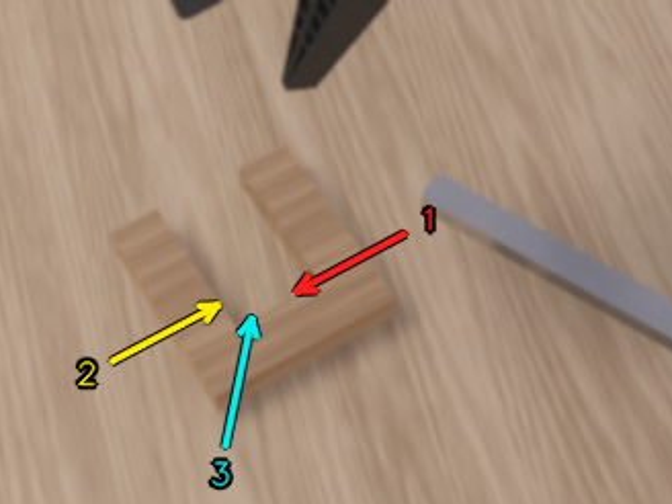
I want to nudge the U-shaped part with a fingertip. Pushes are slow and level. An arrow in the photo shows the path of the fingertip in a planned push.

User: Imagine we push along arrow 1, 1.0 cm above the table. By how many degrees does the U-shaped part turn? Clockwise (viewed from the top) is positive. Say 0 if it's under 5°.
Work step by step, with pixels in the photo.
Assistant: The push goes from (404, 234) to (297, 291).
In the photo, it goes mostly left.
The center of mass is at (259, 284).
The push's line passes below the center of mass.
Pushing left, below the center of mass, turns it clockwise.
Answer: 12
